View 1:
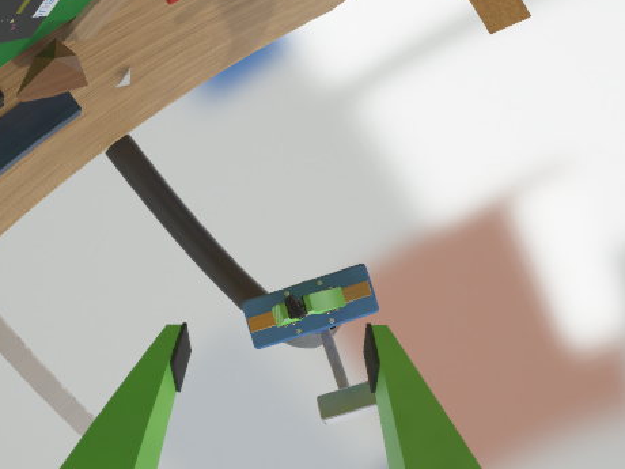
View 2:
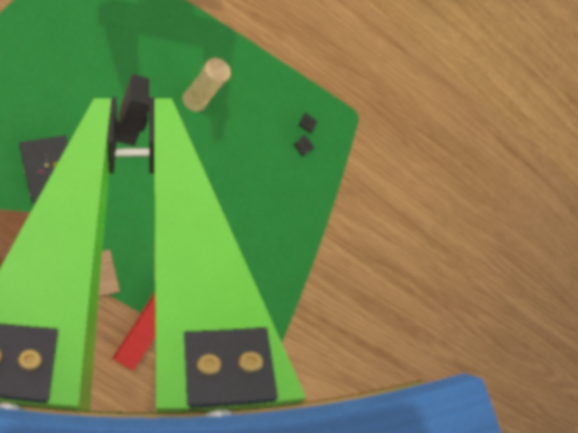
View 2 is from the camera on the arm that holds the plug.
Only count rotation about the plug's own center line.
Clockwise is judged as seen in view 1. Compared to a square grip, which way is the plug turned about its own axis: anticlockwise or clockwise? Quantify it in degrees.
anticlockwise, 17.8°
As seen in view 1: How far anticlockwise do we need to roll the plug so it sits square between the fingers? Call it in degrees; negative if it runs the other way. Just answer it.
-17.8
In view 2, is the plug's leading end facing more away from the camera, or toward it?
away
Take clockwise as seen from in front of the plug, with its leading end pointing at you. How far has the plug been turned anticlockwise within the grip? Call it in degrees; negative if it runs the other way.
17.8
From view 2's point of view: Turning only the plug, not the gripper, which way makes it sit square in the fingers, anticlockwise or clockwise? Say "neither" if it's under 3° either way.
anticlockwise
